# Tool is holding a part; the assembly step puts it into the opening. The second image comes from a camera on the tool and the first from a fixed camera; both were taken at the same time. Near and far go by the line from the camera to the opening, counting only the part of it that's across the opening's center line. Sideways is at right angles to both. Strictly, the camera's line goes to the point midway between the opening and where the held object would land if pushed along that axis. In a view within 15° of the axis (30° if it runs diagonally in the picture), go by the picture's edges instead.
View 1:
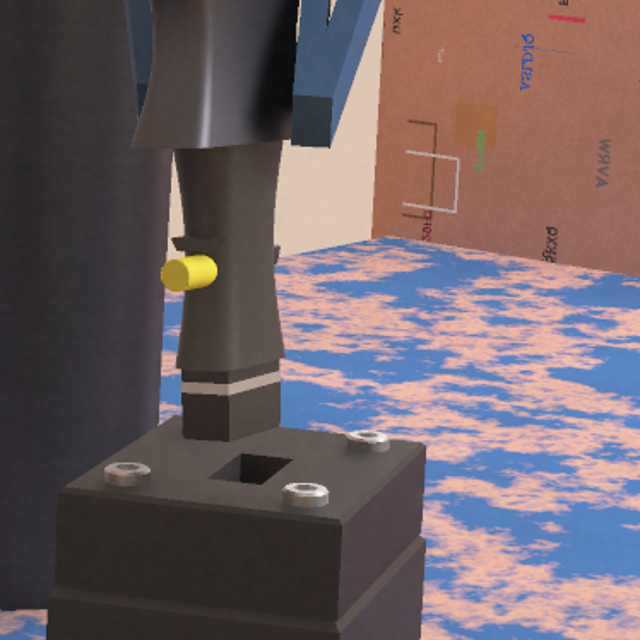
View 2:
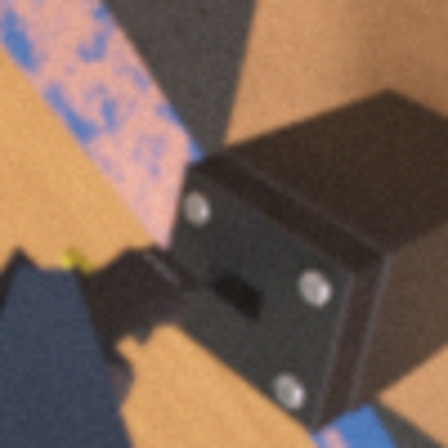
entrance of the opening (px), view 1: (251, 468)
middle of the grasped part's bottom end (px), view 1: (232, 432)
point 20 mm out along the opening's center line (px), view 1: (260, 284)
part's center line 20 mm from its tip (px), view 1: (229, 240)
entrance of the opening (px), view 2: (233, 290)
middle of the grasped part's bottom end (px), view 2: (175, 274)
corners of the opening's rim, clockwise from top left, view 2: (210, 256), (264, 294), (257, 325), (203, 286)
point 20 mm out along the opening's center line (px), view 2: (159, 327)
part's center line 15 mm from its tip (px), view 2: (123, 297)
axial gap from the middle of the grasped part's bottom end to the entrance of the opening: 5.9 mm
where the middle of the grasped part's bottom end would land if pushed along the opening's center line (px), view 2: (195, 265)
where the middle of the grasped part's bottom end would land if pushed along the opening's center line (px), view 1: (229, 487)
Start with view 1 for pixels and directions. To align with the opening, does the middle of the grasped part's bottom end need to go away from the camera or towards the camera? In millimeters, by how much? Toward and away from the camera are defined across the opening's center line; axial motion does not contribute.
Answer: 8.3 mm away
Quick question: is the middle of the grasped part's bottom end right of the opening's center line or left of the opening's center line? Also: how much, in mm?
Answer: 2.1 mm left
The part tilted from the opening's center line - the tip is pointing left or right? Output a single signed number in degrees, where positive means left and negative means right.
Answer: -3
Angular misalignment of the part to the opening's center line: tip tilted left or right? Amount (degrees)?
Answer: 3° right
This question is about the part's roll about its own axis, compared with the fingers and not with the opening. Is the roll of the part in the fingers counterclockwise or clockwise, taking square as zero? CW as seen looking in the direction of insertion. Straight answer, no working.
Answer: clockwise
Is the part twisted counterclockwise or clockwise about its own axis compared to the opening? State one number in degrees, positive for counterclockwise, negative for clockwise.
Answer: -11
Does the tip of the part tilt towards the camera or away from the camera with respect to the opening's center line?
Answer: towards
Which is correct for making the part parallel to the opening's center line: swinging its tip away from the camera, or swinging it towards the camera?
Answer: away
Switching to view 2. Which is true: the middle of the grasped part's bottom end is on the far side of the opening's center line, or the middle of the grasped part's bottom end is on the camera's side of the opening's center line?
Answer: far side
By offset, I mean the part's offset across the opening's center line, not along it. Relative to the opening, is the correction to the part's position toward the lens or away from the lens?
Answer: Toward the lens
